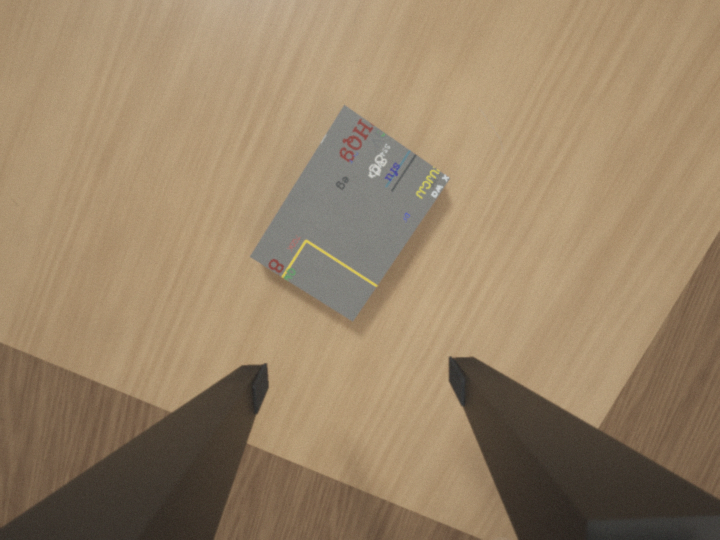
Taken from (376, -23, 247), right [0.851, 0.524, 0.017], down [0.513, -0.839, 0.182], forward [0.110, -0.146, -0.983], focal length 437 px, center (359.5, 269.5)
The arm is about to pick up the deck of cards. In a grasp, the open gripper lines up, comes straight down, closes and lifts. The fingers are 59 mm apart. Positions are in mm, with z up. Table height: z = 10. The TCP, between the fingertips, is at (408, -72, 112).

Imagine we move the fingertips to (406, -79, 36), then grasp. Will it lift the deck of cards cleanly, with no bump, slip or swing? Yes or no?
No
